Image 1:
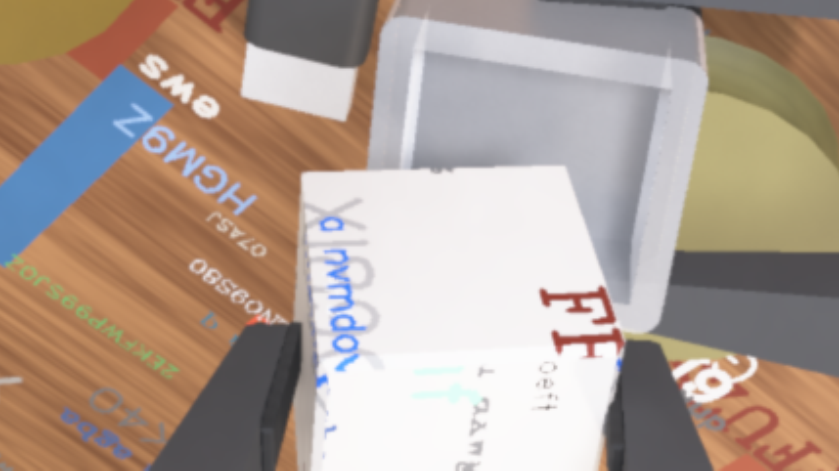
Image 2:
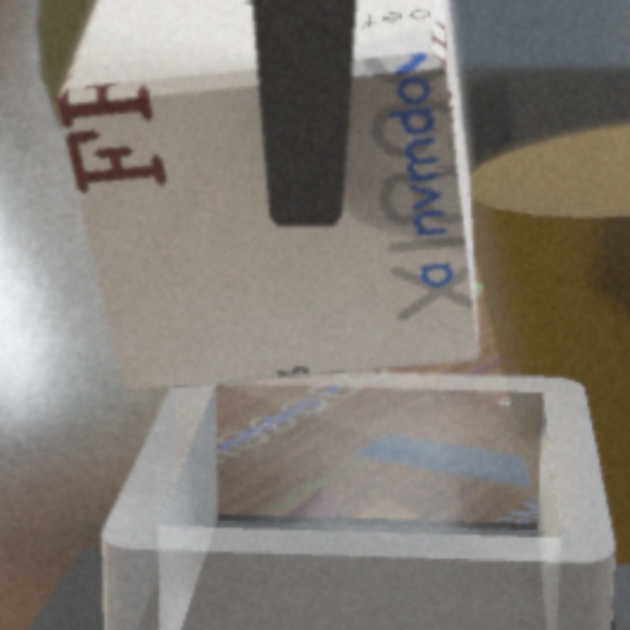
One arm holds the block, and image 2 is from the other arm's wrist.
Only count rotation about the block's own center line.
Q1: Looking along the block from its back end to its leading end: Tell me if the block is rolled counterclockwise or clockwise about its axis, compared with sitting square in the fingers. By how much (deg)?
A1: clockwise, 5°
